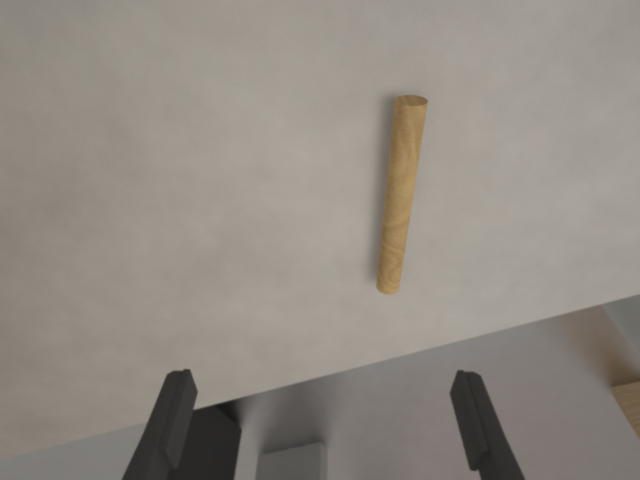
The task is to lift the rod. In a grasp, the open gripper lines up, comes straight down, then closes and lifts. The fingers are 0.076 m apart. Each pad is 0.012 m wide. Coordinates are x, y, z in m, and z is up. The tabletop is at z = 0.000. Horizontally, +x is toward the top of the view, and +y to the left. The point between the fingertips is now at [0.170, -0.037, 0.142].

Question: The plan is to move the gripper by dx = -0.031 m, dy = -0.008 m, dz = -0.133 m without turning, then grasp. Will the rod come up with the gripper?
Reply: No.

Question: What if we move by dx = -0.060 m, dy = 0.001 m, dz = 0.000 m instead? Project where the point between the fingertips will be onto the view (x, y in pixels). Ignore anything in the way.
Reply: [320, 470]

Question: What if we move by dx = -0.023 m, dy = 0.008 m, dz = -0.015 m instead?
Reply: [299, 380]
